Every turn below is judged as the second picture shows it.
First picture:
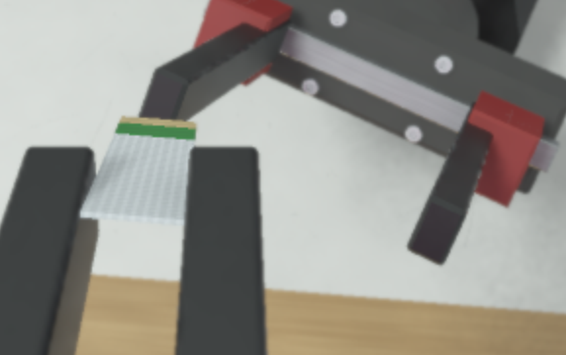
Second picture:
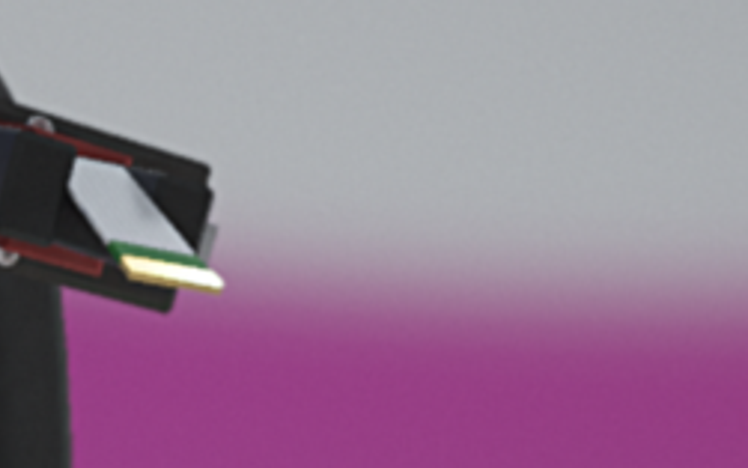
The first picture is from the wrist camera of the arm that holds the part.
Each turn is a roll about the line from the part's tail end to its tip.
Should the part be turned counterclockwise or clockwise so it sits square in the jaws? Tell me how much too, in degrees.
5.0 deg clockwise
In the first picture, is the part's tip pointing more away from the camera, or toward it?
away
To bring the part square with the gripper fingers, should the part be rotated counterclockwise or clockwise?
clockwise
